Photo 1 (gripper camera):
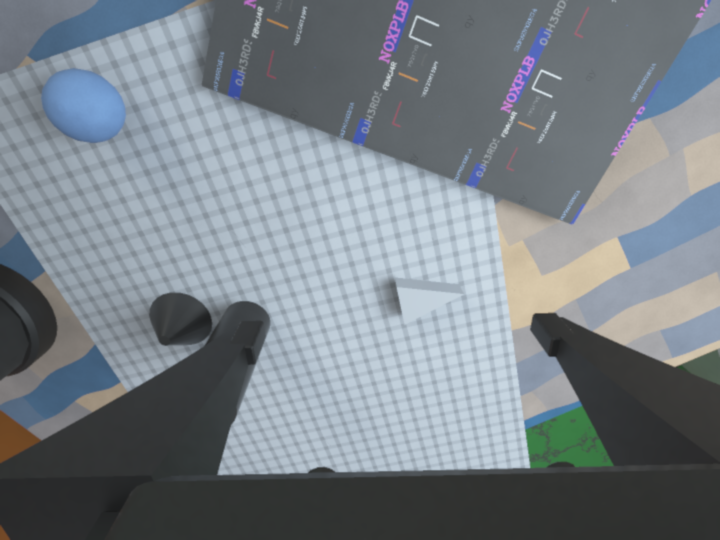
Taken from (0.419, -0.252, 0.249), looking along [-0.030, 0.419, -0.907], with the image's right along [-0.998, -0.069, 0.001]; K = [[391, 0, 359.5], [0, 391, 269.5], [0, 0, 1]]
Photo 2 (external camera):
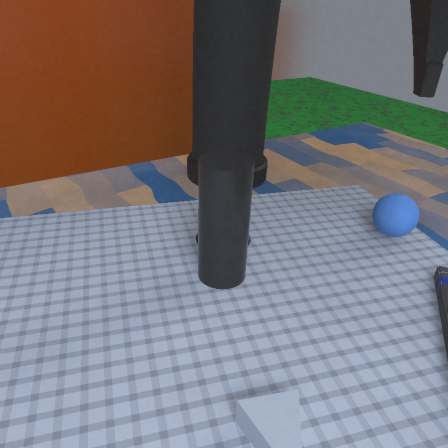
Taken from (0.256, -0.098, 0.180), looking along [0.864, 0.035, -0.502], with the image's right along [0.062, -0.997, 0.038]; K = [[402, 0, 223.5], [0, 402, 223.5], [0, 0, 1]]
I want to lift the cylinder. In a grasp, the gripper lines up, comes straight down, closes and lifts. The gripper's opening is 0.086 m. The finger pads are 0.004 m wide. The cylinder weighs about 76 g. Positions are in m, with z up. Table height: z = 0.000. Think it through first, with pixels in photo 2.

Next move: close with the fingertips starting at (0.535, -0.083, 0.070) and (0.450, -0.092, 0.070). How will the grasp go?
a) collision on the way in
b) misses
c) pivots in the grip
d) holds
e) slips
Open fingertips: (221, 162) and (226, 220)
Their height above the table: 0.070 m
Way in: clear.
The fingers overlap it by 0.019 m from their tips.
Width at the pads: 0.034 m
Once gripped, the pads press on it head-on.
Weight: about 76 g
Center of mass: (223, 221), 0.001 m horizontally from the middle of where it's gripped
The pads can hold that.
Answer: d
